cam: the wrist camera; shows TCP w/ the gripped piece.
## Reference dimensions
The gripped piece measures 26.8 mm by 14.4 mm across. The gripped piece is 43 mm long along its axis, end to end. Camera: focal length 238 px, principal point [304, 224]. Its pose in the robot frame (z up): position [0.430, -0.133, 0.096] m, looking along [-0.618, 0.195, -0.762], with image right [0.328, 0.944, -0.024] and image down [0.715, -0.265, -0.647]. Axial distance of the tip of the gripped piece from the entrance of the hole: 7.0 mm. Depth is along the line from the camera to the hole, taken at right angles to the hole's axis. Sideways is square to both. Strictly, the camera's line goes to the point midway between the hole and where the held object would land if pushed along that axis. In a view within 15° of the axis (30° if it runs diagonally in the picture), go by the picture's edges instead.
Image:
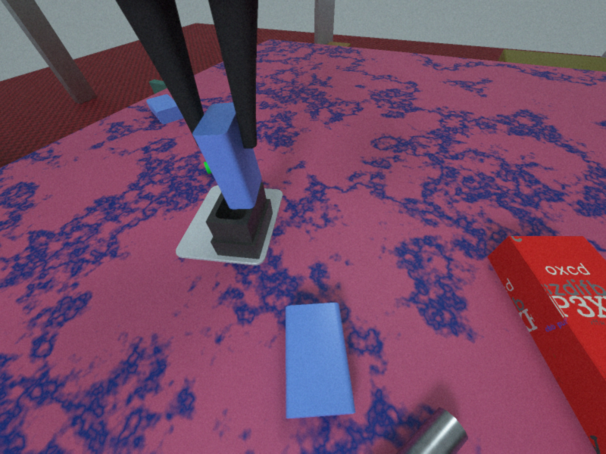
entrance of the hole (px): [236, 200]
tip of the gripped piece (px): [246, 191]
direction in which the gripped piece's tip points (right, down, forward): [0.09, 0.62, 0.78]
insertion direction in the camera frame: [0.02, 0.65, 0.76]
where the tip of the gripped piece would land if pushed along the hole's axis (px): [248, 200]
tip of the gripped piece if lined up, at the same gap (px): [233, 191]

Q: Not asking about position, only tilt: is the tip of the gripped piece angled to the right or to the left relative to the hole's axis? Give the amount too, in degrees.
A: right, 4°

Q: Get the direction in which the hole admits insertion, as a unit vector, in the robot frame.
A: [0.00, 0.00, -1.00]

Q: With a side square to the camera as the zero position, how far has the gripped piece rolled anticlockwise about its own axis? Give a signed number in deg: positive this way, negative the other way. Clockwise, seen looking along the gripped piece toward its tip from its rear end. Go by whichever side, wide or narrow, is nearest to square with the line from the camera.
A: -26

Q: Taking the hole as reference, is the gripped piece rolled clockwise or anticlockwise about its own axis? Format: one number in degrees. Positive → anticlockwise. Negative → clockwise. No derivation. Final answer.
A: 4

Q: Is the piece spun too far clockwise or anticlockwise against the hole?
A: anticlockwise

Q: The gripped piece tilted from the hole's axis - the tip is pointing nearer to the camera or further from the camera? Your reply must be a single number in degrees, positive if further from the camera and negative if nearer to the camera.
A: 1

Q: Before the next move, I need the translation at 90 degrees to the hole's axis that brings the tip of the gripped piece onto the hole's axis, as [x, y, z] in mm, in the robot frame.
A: [-2.3, -6.8, 0.0]

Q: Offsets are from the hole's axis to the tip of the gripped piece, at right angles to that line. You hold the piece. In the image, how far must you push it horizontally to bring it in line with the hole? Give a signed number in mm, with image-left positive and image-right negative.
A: +6.8 mm

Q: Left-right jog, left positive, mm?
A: 6.8 mm

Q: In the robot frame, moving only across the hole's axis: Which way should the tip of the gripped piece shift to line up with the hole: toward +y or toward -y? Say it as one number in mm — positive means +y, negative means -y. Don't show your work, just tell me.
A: -6.8
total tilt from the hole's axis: 4°
